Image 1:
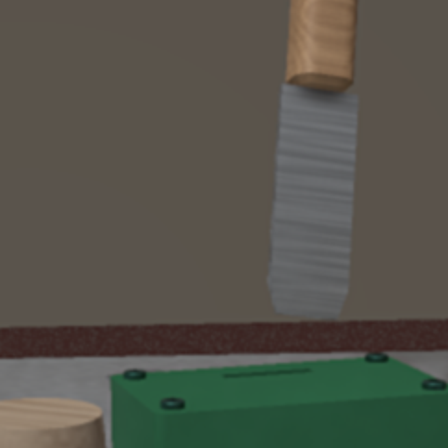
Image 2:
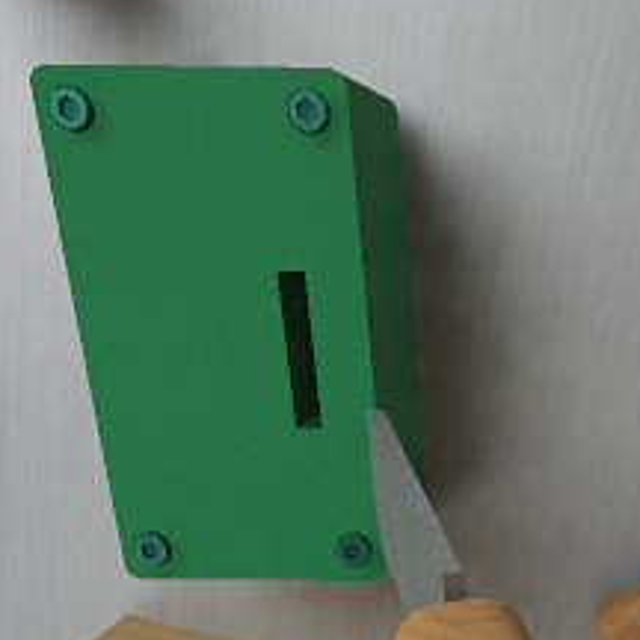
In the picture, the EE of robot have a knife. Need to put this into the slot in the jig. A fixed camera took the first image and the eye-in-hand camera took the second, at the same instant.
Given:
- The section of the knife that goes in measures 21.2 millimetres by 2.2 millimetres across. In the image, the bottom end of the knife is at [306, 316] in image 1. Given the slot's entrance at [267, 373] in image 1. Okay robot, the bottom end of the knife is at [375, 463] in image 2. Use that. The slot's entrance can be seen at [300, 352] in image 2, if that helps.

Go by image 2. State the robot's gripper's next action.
Swing the knife's rear end 18 deg left and 10 deg up in the image, pivoting on its tip. Move the knife 12 mm left and 15 mm up in the image. Then slide it straight in.
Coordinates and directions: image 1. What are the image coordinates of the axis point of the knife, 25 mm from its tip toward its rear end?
[311, 222]
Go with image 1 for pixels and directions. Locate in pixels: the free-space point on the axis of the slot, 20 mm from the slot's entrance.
[267, 294]
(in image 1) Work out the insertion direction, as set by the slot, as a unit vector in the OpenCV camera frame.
[0.03, 0.98, 0.20]
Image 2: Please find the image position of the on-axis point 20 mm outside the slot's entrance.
[263, 367]
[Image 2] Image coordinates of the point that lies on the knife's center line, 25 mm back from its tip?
[403, 529]
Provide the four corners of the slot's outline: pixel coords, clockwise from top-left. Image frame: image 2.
[276, 271], [305, 271], [322, 428], [295, 428]
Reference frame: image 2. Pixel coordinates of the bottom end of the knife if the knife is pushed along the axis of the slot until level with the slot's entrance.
[388, 450]
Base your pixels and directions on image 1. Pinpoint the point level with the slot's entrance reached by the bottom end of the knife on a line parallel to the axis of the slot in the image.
[305, 359]
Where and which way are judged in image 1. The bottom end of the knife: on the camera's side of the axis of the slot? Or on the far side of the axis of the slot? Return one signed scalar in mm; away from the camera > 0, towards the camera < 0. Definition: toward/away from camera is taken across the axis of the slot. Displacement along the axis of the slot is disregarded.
17
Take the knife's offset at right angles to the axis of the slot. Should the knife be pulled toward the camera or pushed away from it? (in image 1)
pulled
